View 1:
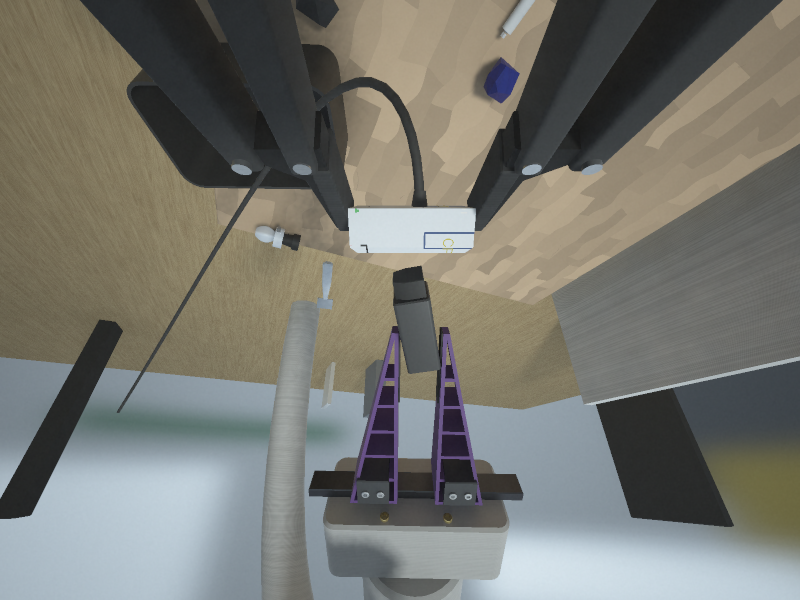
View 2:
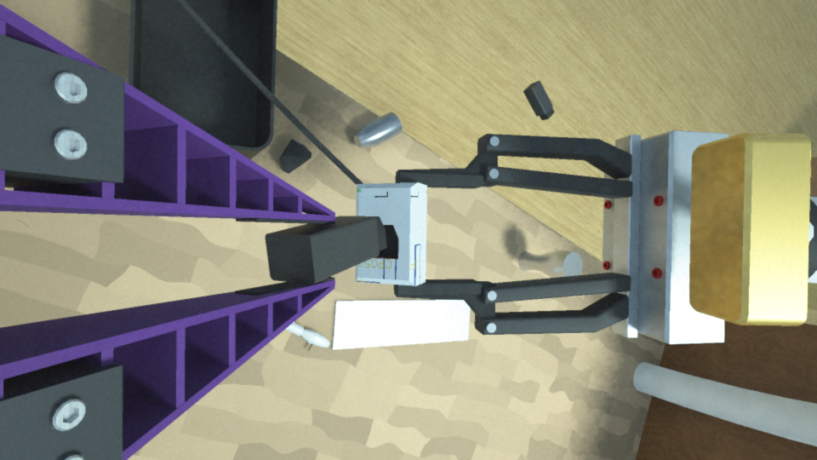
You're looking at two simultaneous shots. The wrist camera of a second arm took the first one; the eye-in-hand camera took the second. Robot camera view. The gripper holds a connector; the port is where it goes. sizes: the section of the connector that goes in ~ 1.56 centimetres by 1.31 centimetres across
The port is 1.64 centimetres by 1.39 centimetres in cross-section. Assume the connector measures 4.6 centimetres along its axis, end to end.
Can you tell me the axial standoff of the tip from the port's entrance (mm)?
11.9 mm
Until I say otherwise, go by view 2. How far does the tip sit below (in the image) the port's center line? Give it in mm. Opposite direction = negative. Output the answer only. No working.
-4.5
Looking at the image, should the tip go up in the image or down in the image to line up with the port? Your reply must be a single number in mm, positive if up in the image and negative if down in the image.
-4.5
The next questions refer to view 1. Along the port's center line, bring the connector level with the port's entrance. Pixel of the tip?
(407, 246)
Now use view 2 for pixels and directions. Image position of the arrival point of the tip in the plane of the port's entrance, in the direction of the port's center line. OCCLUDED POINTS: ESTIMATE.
(381, 231)
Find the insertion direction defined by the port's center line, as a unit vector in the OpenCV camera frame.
[0.34, -0.01, 0.94]
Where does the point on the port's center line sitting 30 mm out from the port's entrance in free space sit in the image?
(348, 244)
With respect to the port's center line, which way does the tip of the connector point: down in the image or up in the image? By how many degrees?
Up, 10 degrees
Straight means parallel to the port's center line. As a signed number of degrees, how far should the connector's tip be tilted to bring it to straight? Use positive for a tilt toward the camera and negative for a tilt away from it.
-10°
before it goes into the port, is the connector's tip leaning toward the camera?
yes
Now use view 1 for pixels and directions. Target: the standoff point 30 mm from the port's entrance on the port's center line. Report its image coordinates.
(417, 313)
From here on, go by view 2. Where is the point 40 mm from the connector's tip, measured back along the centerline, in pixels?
(302, 253)
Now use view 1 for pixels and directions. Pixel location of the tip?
(407, 274)
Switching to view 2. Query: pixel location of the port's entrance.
(380, 241)
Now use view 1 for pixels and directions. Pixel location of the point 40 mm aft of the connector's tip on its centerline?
(421, 348)
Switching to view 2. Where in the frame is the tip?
(369, 231)
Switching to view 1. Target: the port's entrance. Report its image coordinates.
(418, 246)
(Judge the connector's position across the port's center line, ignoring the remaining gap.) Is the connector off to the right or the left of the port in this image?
The left
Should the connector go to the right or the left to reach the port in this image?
The right
